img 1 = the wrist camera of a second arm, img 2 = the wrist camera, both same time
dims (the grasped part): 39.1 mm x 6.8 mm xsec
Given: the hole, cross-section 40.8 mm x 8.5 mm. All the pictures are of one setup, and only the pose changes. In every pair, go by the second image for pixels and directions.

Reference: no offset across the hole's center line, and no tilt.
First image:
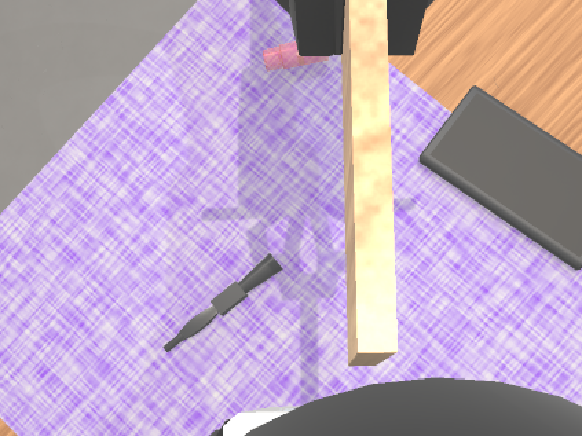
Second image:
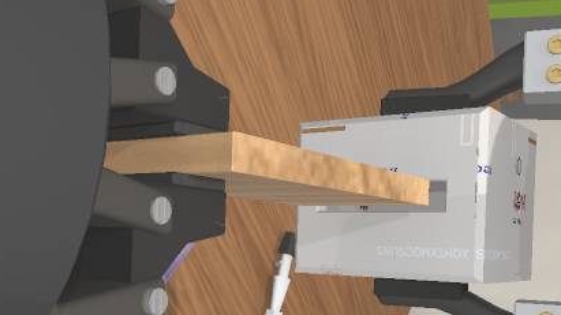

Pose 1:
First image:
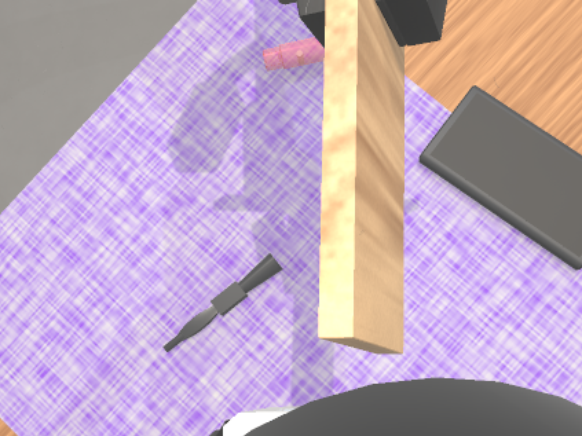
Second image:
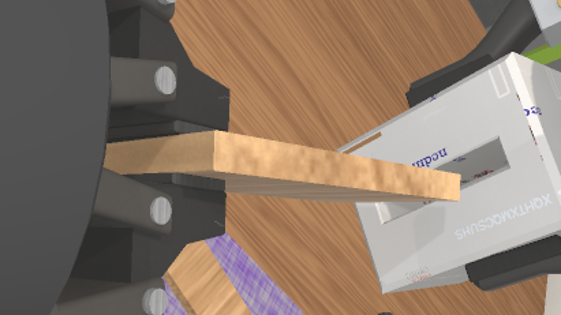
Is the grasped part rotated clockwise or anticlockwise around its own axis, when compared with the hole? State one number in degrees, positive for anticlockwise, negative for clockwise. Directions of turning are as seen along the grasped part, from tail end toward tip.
-21
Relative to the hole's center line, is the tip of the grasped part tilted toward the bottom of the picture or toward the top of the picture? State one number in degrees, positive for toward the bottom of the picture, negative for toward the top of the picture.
+2
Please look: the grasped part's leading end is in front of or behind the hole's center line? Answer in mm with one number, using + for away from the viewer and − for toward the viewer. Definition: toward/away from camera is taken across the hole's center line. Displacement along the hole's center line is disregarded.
+5.7
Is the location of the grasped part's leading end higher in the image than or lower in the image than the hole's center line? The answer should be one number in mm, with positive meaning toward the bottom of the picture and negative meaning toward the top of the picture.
+2.7
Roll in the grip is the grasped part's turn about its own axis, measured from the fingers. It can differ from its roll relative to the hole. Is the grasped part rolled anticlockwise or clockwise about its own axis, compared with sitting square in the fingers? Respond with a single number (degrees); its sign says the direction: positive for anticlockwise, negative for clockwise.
0
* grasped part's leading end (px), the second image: (394, 189)
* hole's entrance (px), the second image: (436, 183)
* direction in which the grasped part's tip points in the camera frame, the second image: [0.69, 0.01, 0.72]

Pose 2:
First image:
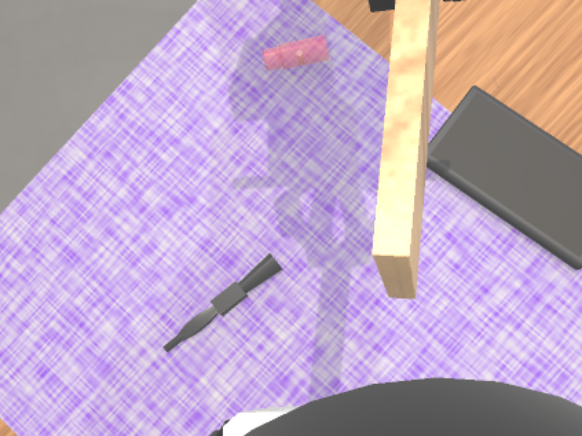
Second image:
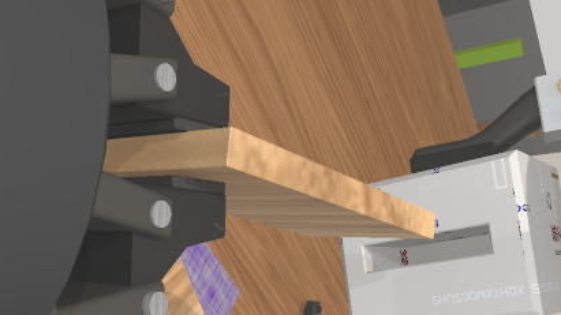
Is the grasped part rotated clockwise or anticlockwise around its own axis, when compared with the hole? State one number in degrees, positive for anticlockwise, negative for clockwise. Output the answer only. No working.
-11
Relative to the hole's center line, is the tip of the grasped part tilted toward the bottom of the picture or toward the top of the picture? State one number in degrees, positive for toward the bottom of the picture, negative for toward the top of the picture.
+6
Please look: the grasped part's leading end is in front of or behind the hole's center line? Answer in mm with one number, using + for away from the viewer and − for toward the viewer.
+5.8
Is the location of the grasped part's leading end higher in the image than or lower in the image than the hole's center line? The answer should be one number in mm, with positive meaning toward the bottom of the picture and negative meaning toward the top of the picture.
-5.8
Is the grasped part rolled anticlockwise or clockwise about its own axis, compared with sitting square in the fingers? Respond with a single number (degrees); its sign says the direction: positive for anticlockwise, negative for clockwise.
0
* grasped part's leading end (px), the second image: (369, 225)
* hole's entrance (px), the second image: (423, 249)
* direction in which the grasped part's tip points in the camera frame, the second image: [0.61, 0.13, 0.78]

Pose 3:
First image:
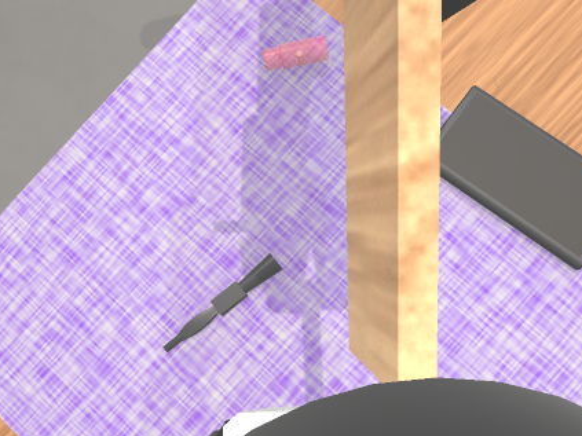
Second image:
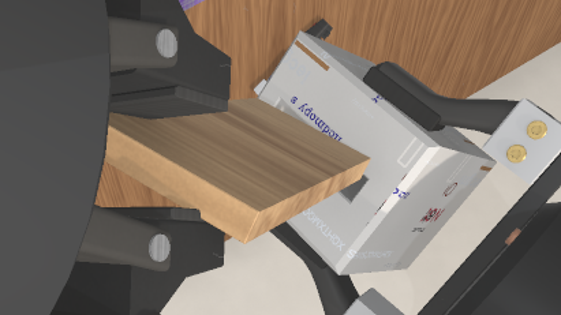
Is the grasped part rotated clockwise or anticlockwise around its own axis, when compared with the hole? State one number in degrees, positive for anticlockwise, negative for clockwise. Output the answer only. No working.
+9
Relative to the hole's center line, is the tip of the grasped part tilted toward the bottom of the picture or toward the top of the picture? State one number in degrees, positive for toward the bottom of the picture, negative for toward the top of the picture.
-8
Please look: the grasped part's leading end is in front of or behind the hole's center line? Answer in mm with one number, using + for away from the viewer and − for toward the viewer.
-1.9
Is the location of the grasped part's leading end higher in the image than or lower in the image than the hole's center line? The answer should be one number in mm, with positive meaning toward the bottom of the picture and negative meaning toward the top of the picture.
-2.8
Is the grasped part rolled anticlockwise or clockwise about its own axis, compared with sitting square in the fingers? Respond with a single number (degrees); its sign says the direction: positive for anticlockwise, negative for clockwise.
-29
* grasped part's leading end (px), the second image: (308, 137)
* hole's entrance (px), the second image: (313, 148)
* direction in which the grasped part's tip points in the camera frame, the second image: [0.39, -0.23, 0.89]
